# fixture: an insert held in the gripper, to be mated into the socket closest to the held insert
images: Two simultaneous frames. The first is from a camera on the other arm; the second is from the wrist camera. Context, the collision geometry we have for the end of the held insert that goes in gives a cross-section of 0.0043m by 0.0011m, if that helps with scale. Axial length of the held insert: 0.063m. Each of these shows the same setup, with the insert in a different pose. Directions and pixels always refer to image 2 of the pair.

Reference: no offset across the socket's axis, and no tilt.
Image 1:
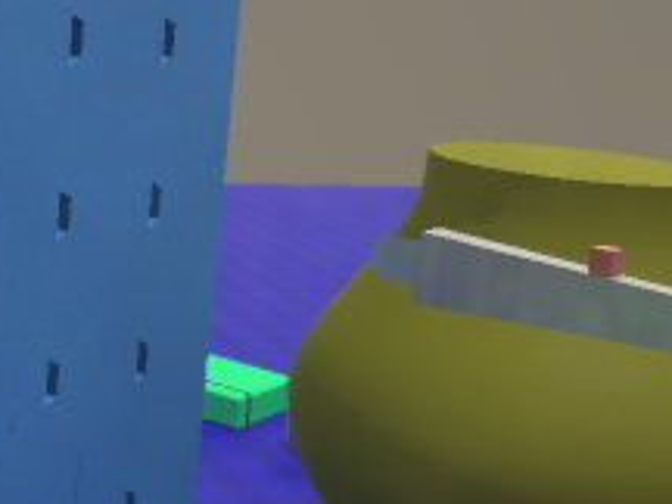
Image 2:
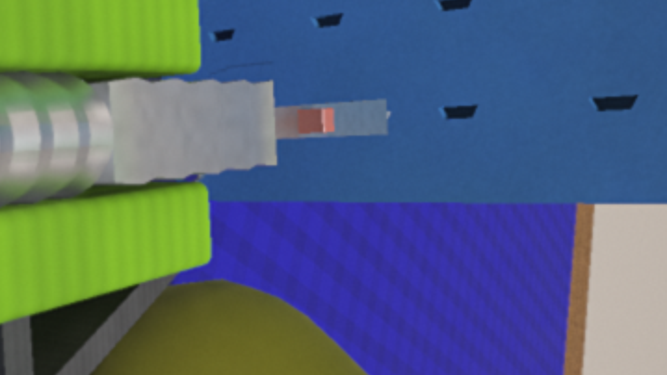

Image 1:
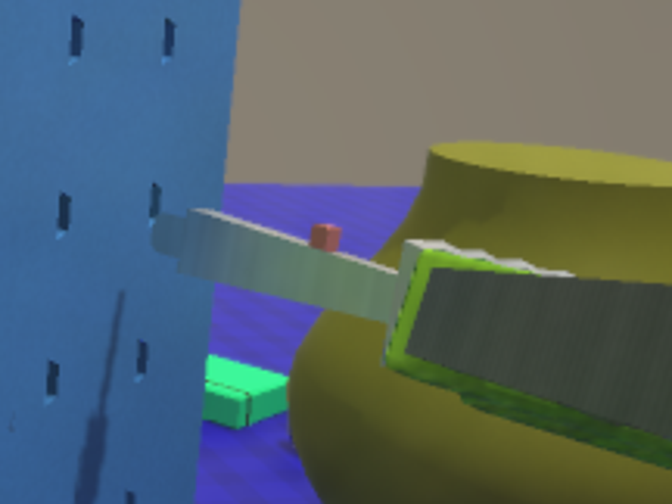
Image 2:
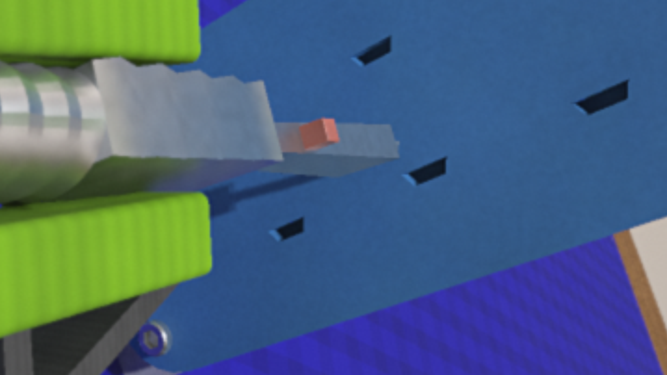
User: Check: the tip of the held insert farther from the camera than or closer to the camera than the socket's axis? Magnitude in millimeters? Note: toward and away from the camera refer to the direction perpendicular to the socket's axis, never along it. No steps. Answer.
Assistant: Farther, 2.7 mm
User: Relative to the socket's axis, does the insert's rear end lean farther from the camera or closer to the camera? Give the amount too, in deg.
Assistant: Farther, 2 degrees
